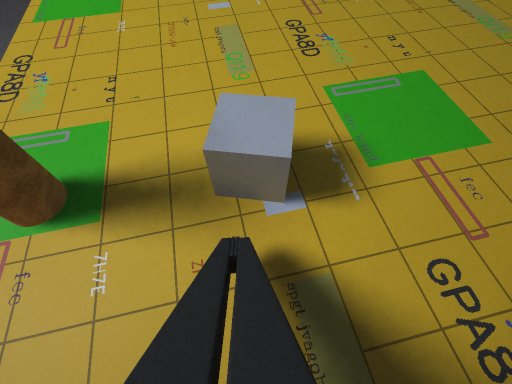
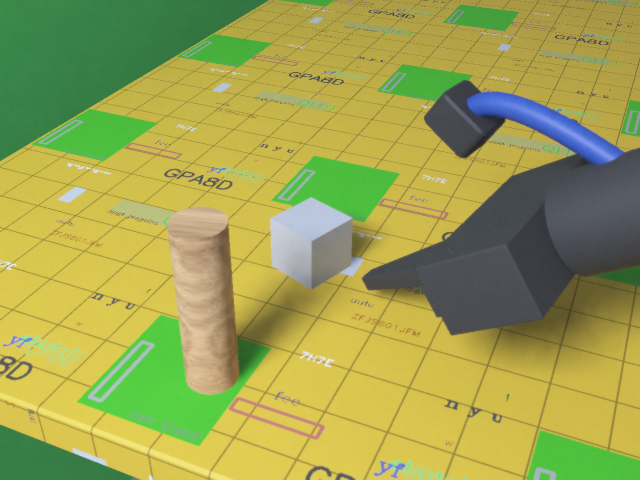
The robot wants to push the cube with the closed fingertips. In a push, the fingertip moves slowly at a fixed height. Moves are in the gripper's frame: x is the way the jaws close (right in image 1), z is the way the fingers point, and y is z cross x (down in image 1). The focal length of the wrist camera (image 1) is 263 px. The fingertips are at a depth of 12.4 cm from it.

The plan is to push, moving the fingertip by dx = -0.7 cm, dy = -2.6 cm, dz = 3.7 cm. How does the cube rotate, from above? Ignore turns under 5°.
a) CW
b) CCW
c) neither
a
